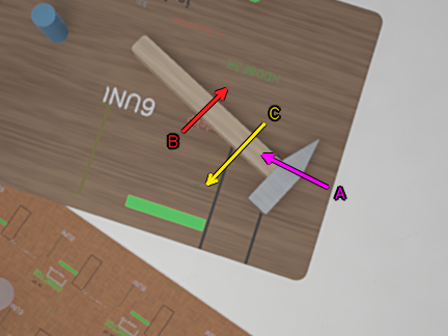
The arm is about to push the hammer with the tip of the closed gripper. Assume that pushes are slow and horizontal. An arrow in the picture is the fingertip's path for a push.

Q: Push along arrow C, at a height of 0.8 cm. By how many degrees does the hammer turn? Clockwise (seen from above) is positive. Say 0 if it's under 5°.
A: -62
